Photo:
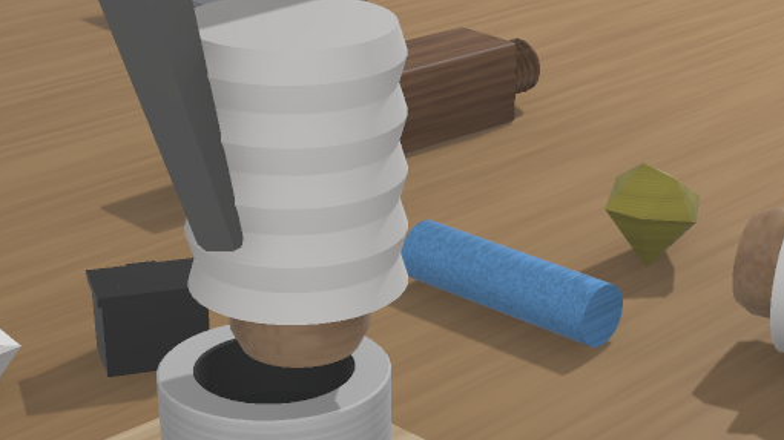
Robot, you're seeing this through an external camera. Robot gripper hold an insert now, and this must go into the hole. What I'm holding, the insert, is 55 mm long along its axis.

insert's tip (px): (301, 341)
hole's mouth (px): (274, 366)
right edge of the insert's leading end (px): (360, 339)
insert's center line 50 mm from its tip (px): (291, 50)
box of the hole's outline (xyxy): [195, 333, 352, 402]
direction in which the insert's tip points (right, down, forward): [-0.03, 0.90, 0.44]
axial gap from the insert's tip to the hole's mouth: 5.8 mm
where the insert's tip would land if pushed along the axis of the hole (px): (302, 372)
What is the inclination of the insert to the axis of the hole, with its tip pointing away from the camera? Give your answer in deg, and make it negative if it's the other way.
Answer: 0
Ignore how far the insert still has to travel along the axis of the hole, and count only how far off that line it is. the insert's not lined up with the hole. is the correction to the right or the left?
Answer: to the left
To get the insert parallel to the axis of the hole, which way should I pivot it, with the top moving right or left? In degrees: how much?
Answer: 0°
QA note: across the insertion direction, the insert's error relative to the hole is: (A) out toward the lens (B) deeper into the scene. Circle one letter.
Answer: A
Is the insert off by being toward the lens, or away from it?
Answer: Toward the lens, 2.5 mm.
